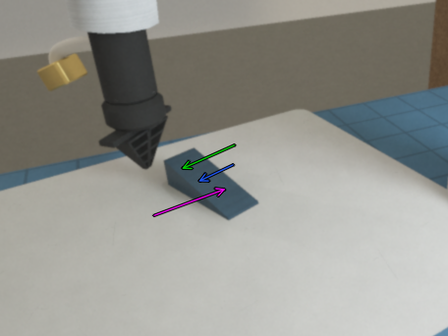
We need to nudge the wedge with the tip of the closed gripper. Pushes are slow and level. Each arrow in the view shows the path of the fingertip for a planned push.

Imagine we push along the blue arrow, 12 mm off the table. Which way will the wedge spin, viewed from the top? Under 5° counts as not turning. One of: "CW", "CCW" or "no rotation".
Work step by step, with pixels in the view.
The push goes from (233, 164) to (199, 180).
In the view, it goes mostly left.
The center of mass is at (202, 181).
The push's line passes through the center of mass.
Pushing left, through the center of mass, slides it with almost no turn.
Answer: no rotation
